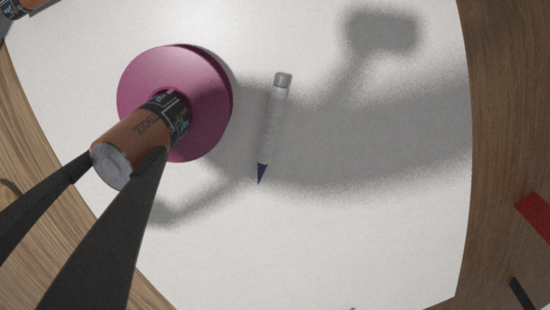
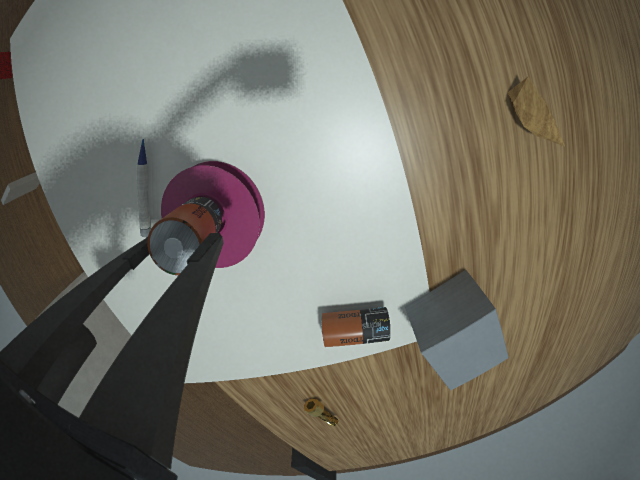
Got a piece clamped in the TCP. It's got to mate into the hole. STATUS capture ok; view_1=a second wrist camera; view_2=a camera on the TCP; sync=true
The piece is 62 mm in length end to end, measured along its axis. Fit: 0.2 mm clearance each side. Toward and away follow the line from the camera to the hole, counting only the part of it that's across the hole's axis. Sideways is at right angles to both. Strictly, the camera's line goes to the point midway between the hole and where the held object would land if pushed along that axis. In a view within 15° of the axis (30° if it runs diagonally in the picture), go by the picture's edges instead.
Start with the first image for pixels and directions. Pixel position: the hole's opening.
[169, 112]
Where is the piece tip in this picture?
[168, 115]
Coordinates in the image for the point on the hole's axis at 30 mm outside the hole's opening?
[152, 128]
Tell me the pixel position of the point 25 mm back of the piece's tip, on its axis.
[148, 133]
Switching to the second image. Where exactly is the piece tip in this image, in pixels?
[200, 218]
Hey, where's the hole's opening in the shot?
[205, 216]
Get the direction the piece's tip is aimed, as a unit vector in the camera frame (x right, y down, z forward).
[-0.20, -0.33, 0.92]
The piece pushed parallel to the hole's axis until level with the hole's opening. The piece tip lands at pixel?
[203, 216]
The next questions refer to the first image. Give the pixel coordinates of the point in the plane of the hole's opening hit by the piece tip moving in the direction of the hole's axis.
[171, 113]
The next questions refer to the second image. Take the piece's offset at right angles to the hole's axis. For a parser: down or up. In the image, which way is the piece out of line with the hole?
up
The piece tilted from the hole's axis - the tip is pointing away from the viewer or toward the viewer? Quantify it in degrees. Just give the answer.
13.3 deg away
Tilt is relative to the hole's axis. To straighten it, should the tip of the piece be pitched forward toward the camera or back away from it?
The tip should be pitched forward toward the camera.
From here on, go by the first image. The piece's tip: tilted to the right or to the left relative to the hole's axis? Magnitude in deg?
11.7 deg right
